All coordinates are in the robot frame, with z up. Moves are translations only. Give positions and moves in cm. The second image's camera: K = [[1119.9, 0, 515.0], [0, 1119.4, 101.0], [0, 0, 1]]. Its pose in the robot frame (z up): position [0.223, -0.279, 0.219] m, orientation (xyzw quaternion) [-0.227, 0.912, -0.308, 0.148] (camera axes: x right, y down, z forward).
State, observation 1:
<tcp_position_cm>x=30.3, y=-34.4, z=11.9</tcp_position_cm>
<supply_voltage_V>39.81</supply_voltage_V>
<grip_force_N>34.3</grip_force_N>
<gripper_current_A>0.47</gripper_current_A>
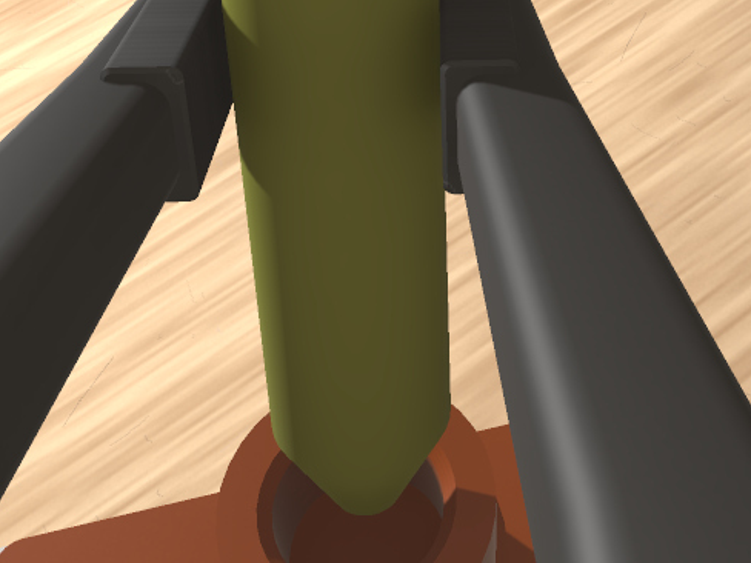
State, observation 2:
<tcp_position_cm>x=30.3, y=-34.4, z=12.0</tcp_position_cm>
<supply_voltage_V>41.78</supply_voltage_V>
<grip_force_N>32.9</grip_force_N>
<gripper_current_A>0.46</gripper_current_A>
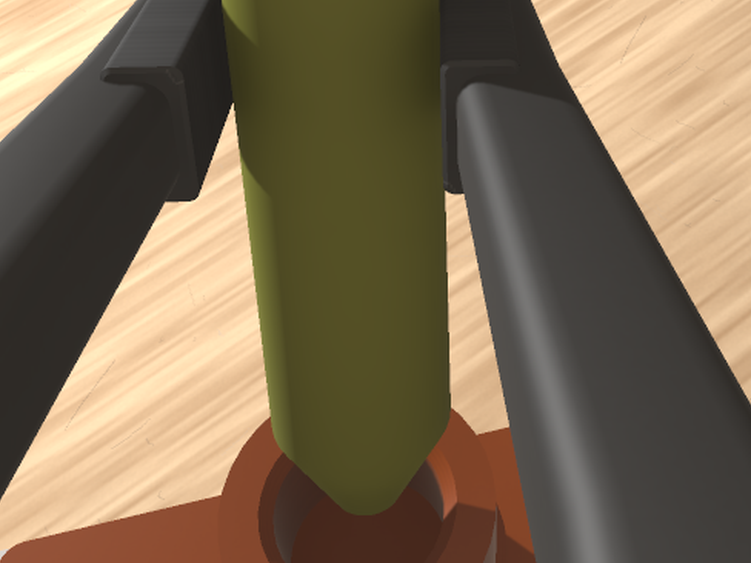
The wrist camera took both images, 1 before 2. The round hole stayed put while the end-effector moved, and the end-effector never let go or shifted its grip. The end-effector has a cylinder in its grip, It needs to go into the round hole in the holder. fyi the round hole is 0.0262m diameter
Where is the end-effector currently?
x=30.3, y=-34.4, z=12.0
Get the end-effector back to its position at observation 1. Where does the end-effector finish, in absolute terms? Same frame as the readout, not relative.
x=30.3, y=-34.4, z=11.9
